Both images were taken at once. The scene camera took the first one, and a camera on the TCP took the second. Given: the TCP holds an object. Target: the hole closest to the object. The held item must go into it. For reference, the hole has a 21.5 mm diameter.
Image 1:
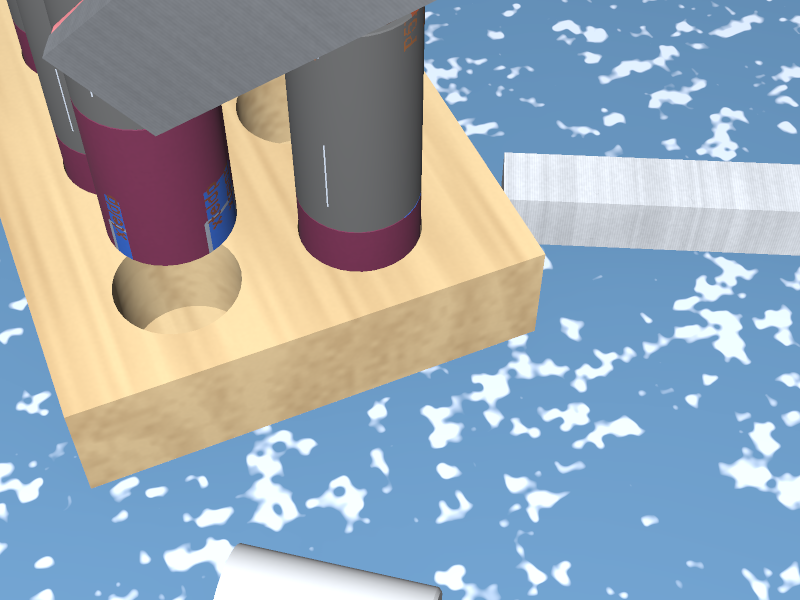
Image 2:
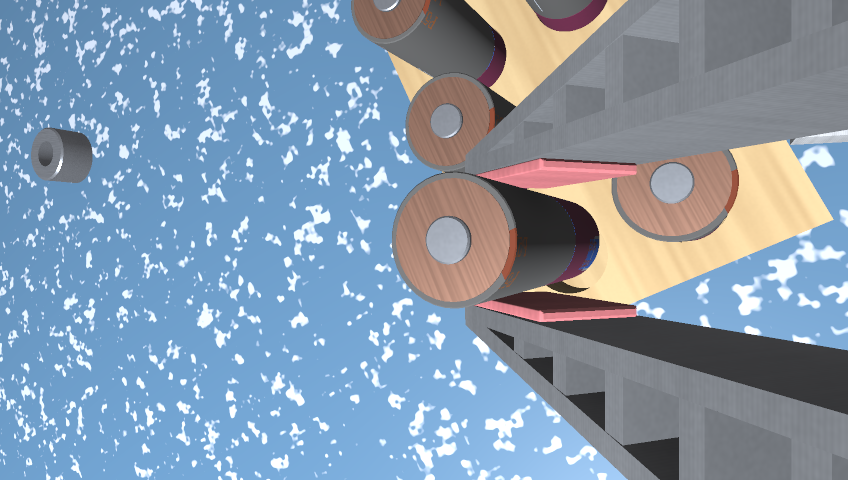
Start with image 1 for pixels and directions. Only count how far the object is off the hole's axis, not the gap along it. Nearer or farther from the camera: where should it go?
nearer
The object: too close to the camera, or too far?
Too far
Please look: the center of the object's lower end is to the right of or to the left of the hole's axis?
Right
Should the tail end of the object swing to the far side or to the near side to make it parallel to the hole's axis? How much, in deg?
0.0°
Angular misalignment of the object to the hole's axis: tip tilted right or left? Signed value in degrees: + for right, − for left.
0.0
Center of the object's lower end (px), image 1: [171, 217]
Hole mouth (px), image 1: [177, 282]
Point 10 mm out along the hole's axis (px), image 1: [168, 242]
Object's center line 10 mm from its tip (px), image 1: [162, 174]
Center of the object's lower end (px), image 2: [558, 239]
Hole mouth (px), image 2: [568, 255]
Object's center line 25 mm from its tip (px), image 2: [532, 239]
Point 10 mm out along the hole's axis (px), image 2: [559, 256]
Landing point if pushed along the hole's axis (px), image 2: [568, 239]
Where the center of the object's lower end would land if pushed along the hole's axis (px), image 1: [181, 262]
